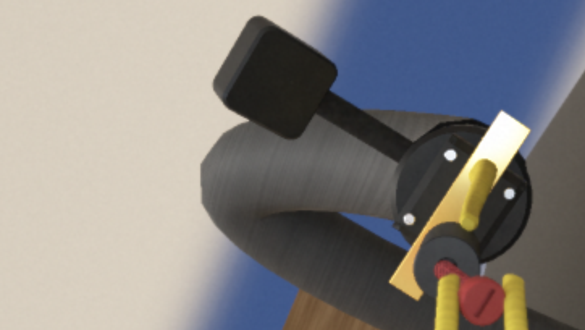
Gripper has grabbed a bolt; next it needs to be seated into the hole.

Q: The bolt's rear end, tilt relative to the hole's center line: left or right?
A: right

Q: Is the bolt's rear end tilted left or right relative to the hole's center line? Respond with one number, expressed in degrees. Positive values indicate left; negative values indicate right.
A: -16

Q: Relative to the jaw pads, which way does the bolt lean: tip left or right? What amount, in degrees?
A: left, 16 degrees

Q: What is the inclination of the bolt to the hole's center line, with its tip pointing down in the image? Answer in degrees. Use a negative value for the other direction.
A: 0

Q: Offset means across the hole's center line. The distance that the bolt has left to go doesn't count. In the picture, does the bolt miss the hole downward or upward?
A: It misses upward in the picture.

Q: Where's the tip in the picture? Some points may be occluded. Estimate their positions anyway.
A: (443, 270)

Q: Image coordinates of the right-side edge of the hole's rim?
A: (457, 269)

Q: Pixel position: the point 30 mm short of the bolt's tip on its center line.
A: (476, 296)

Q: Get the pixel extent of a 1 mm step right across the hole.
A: 3.8

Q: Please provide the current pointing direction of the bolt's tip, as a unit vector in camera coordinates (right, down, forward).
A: [-0.26, -0.16, 0.95]

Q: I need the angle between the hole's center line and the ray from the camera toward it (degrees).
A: 11 degrees

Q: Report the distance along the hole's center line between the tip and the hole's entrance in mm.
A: Hard to tell from nearly end-on: roughly 7 to 29 mm. A look from the side would settle it.

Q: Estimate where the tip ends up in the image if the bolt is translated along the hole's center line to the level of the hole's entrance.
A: (447, 256)

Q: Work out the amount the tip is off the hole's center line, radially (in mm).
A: 3 mm
